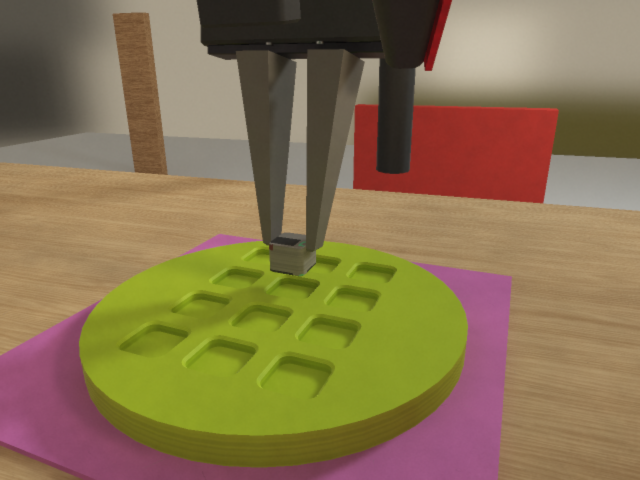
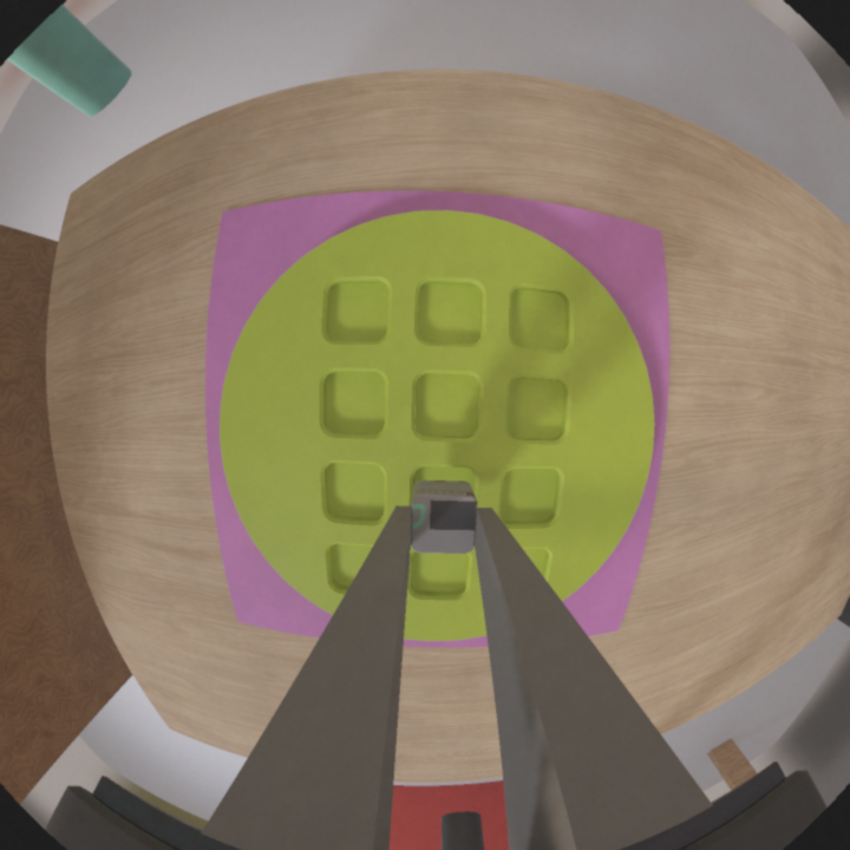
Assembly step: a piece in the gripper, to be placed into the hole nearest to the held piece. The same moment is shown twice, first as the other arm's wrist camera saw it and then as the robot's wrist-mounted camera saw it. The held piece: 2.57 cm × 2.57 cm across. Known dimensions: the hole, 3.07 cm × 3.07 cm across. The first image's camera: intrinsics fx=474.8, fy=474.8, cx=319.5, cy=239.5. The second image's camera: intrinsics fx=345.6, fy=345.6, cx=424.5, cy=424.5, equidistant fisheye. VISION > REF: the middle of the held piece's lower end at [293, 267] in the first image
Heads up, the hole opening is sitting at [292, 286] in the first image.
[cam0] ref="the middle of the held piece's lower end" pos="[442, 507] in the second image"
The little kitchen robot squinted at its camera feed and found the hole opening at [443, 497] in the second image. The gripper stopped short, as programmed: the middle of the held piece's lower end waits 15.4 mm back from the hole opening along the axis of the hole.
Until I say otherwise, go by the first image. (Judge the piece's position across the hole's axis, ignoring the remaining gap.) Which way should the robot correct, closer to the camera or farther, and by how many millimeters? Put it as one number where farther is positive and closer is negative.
+1.2 mm
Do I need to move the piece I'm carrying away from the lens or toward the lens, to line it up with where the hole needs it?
I need to move it away from the lens.
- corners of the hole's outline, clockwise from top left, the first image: [262, 292], [282, 274], [320, 281], [303, 299]
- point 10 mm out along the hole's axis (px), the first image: [291, 273]
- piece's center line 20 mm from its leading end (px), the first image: [292, 240]
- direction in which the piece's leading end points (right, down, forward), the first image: [0.00, 0.94, 0.35]
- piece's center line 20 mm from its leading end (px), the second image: [443, 525]
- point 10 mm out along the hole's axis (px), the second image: [444, 504]
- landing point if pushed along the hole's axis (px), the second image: [440, 496]
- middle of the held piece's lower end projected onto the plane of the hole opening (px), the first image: [293, 287]
